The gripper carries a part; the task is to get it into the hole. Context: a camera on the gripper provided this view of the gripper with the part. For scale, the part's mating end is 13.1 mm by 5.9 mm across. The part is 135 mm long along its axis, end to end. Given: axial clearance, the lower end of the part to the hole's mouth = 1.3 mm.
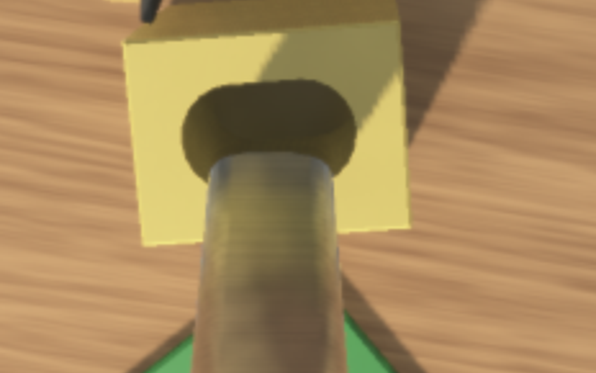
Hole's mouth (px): (268,135)
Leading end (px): (271,167)
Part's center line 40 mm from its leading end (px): (269,342)
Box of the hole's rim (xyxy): [181, 79, 356, 191]
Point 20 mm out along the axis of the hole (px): (257,168)
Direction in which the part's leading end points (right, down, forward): [-0.02, -0.44, 0.90]
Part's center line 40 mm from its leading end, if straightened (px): (245,251)
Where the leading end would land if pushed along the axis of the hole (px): (271,165)
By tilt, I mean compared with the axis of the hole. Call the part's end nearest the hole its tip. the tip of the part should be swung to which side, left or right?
right
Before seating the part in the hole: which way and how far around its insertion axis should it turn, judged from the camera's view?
counterclockwise 5°
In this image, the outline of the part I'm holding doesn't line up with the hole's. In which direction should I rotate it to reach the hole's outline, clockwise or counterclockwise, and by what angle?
Counterclockwise, 5°.
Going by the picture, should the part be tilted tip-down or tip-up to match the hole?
tip-down
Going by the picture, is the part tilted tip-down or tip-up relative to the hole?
tip-up
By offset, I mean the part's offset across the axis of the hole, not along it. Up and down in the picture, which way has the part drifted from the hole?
Down
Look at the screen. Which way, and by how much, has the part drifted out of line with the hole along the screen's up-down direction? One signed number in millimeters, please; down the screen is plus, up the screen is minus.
+3.2 mm
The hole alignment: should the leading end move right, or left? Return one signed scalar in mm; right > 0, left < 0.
-0.3
